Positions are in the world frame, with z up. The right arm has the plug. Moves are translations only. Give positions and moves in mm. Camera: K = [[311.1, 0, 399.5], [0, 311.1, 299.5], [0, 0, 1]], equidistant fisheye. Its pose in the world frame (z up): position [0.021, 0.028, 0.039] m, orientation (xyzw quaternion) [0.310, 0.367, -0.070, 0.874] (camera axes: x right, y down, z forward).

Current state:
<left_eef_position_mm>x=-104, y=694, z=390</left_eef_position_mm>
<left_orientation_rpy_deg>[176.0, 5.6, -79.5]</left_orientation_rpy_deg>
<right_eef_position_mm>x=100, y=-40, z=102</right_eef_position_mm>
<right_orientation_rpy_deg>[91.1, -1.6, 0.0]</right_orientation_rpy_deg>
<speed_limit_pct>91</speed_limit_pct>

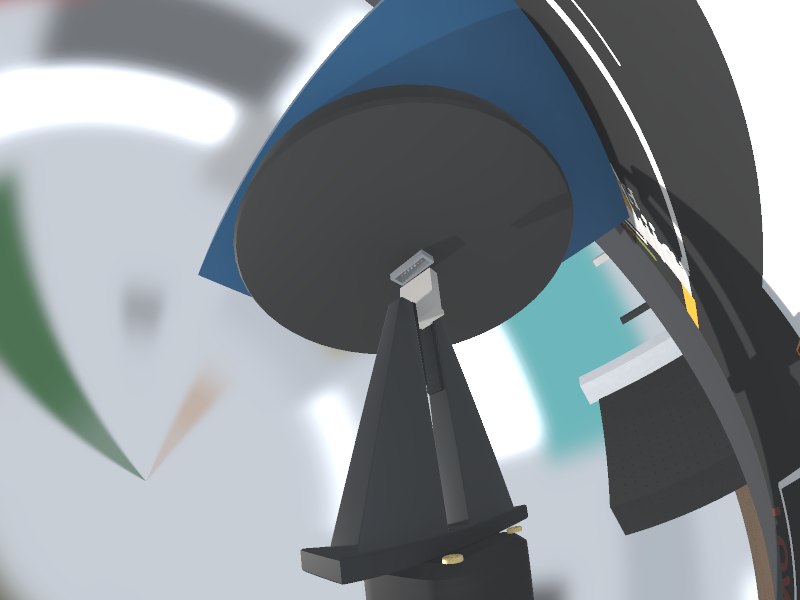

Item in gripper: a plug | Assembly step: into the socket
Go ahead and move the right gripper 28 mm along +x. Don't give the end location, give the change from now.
x=28, y=0, z=0
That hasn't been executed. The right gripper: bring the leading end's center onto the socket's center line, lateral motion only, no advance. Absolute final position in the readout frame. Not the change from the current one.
x=100, y=-40, z=104
